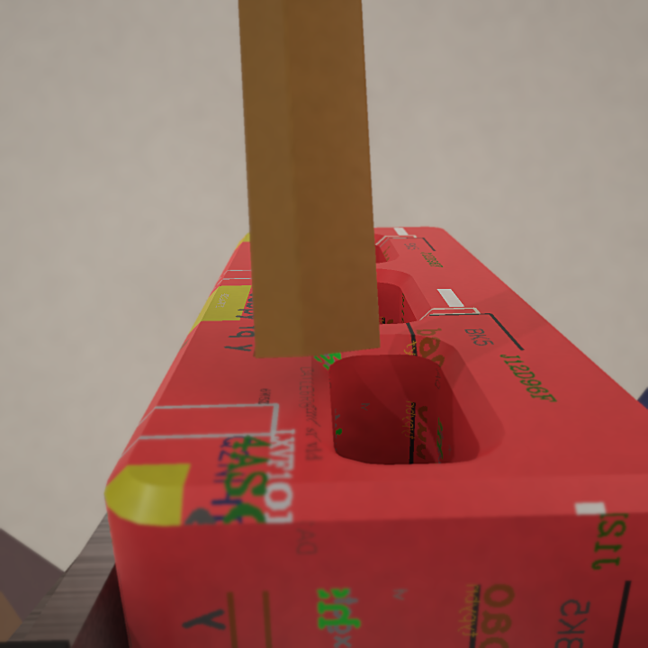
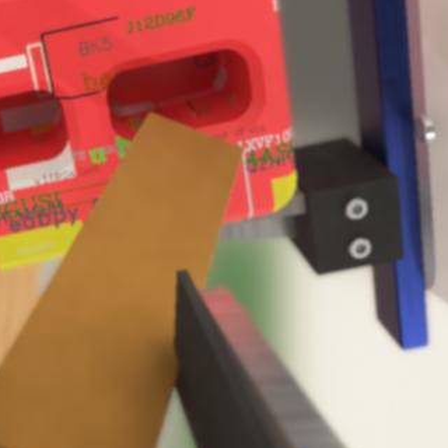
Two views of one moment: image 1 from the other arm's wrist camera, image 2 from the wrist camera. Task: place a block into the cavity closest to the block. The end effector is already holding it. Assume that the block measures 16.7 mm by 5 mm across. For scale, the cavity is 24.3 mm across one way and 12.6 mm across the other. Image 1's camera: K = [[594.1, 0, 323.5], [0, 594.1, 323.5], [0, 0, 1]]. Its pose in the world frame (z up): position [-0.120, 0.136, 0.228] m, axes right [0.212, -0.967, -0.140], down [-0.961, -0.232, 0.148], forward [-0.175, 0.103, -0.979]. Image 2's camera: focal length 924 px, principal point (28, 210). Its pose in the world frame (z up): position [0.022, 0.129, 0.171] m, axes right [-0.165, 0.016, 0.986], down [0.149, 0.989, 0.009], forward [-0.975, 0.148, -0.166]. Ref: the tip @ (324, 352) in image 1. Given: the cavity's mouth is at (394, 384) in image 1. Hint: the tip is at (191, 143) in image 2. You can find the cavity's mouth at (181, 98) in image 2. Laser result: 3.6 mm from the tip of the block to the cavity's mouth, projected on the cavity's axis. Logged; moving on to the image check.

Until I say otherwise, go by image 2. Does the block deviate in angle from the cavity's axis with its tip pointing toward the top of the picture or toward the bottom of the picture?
up

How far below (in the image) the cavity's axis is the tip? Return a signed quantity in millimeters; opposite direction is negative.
6.7

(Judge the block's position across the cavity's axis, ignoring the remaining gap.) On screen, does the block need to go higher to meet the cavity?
Yes

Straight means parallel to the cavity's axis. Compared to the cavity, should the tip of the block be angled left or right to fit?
Left.

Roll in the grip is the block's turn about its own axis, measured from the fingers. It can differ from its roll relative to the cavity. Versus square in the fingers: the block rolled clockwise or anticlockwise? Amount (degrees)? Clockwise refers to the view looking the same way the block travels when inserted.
17° clockwise

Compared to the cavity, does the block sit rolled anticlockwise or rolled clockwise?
clockwise

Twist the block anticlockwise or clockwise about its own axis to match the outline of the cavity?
anticlockwise

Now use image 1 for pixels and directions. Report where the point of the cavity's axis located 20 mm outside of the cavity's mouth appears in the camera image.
(399, 176)

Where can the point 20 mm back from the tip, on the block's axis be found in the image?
(313, 146)

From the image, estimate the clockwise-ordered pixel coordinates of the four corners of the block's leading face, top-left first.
(253, 358), (339, 349), (382, 347), (303, 356)

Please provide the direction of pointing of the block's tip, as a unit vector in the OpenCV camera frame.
[0.05, 1.00, -0.02]

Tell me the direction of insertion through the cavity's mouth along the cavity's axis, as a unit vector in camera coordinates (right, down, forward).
[0.02, 0.94, 0.34]

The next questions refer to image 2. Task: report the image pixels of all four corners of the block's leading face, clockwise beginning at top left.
(148, 111), (244, 148), (233, 174), (139, 138)

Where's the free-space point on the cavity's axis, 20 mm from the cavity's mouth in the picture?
(207, 129)

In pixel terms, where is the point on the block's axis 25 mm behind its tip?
(164, 205)

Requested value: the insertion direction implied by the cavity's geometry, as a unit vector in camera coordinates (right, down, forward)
[-0.04, -0.34, 0.94]

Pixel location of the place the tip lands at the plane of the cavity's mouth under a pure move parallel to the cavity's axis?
(187, 137)

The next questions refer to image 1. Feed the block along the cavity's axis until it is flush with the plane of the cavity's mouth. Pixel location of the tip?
(325, 386)

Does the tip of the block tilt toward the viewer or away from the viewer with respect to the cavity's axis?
toward

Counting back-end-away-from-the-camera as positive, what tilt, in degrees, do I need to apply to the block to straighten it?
-21 degrees
